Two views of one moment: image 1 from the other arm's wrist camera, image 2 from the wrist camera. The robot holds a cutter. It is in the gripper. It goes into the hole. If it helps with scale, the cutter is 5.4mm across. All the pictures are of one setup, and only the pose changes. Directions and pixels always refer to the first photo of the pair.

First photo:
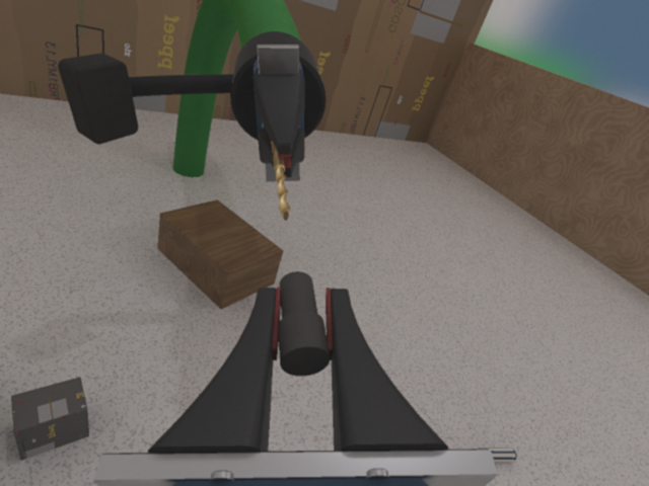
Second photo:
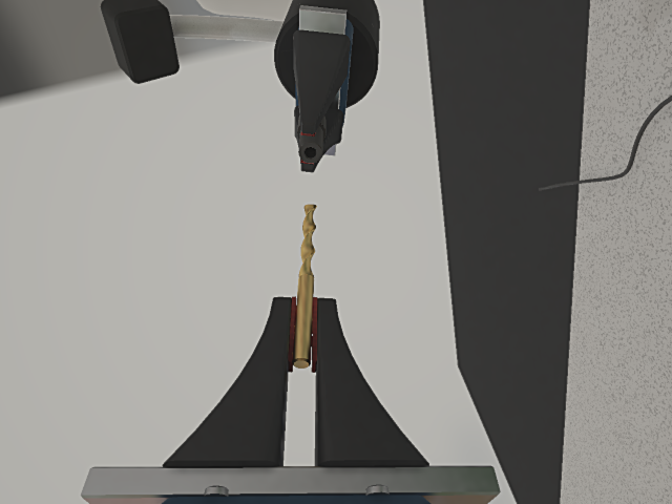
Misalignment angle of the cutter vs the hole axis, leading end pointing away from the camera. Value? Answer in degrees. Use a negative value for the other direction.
1

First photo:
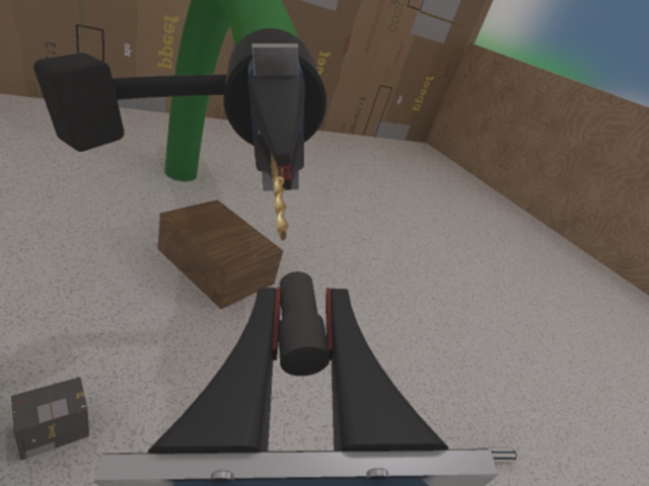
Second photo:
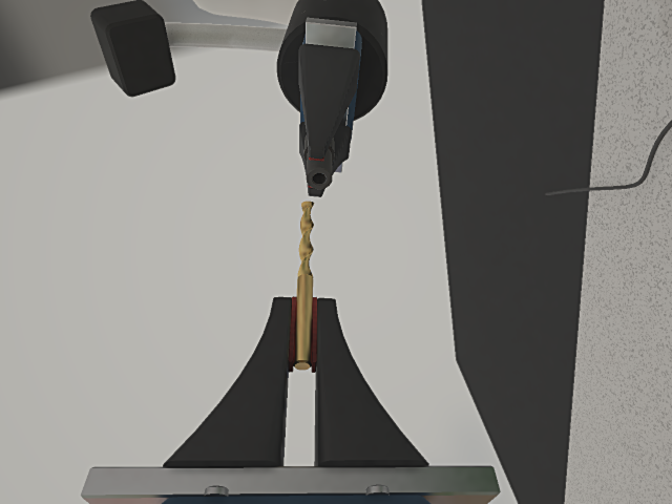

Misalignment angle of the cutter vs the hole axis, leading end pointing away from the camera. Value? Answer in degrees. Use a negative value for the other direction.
0

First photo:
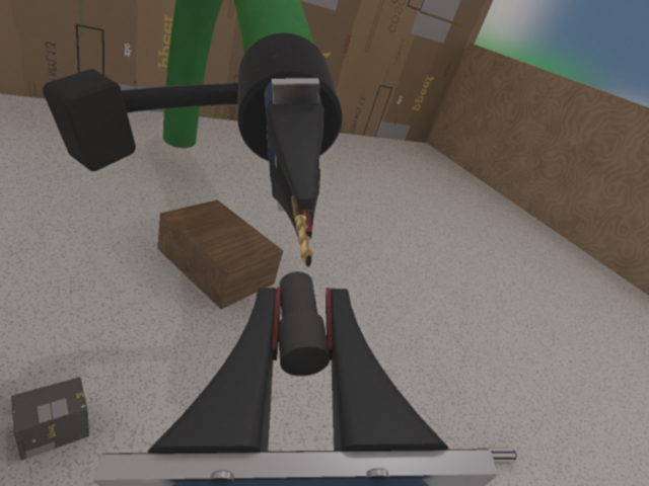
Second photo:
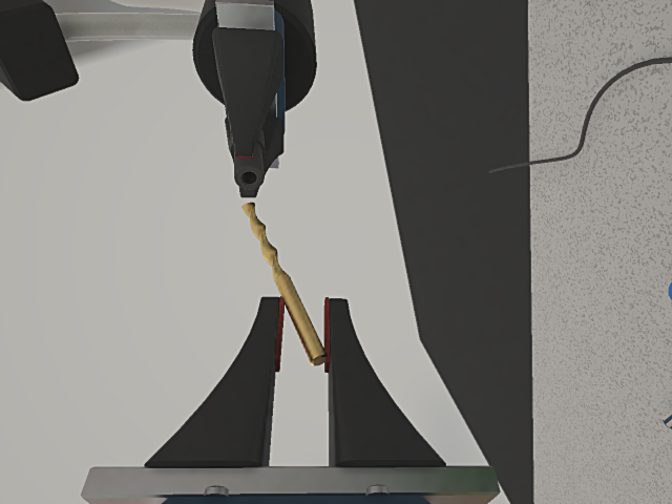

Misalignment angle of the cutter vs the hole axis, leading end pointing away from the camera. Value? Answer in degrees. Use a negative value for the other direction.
-14

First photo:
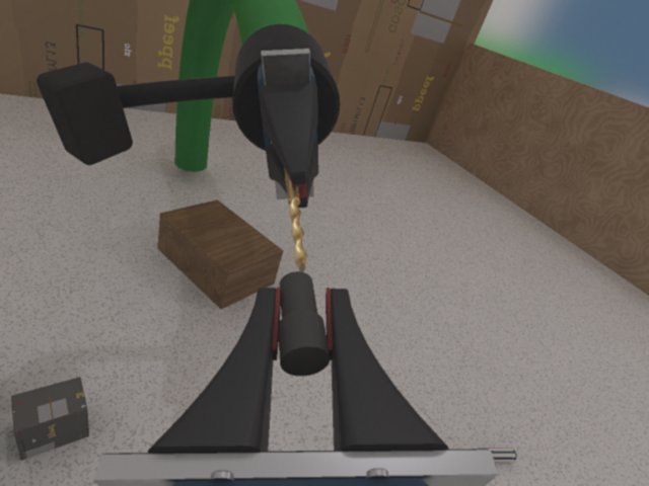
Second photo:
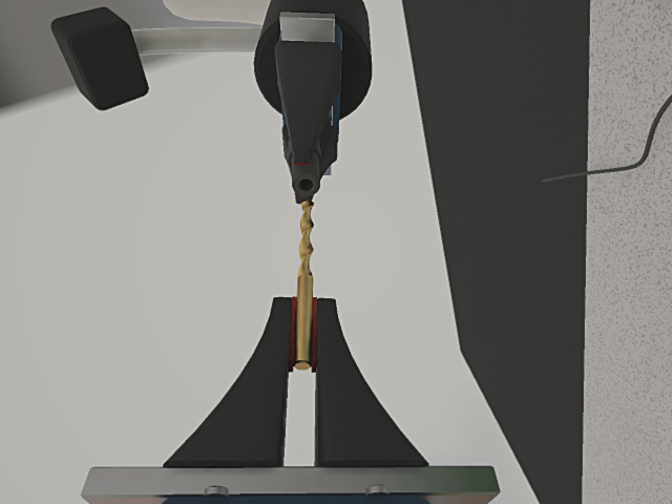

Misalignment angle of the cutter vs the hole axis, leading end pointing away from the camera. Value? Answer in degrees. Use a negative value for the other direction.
3
